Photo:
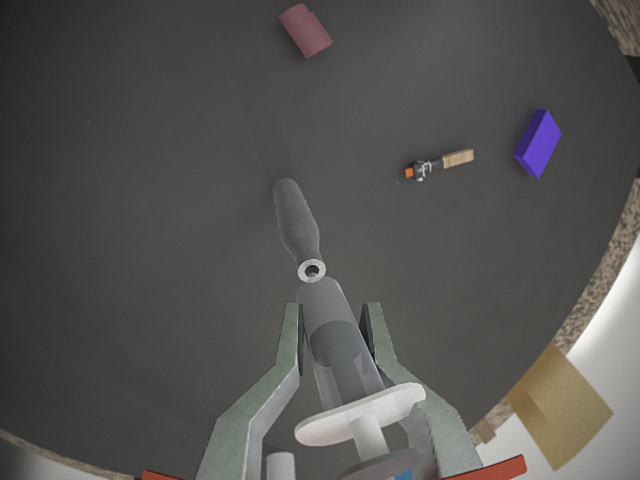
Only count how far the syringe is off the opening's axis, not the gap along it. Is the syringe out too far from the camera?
Yes
